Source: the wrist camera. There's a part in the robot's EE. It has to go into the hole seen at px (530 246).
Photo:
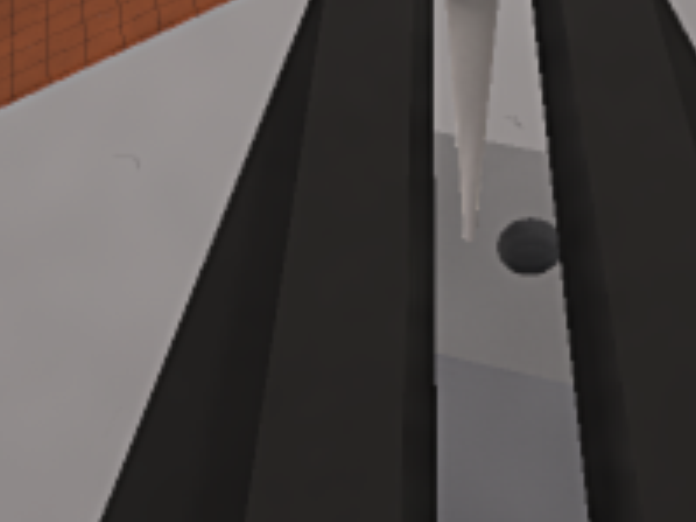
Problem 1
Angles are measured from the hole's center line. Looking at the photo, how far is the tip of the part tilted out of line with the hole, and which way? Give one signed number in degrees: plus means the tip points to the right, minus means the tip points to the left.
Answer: -2.8°
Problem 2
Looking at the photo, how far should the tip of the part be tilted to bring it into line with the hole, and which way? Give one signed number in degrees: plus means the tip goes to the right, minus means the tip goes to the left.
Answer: 2.8°
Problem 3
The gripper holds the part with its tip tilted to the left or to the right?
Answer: The tip is tilted to the left.
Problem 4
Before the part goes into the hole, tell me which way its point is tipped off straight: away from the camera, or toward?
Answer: Toward
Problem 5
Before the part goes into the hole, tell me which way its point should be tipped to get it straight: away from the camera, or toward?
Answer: Away
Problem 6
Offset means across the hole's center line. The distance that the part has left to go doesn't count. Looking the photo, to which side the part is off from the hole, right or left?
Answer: Left
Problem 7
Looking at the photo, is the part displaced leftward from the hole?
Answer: Yes
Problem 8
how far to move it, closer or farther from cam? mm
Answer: farther, 9.9 mm
